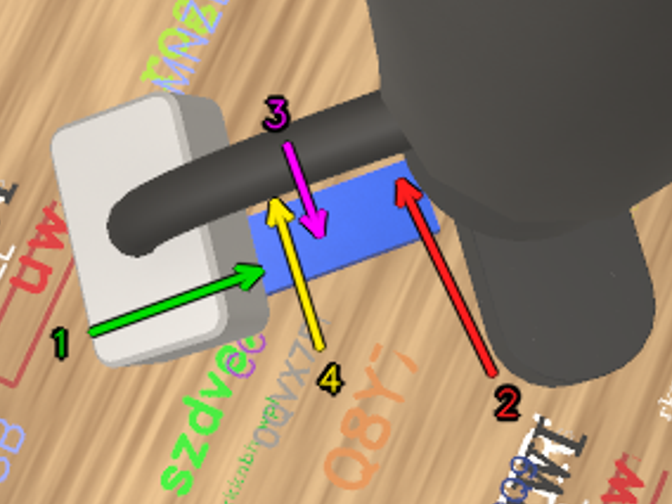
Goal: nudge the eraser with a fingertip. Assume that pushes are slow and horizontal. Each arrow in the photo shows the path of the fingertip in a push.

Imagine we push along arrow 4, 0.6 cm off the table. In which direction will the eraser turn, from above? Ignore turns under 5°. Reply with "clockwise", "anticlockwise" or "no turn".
clockwise
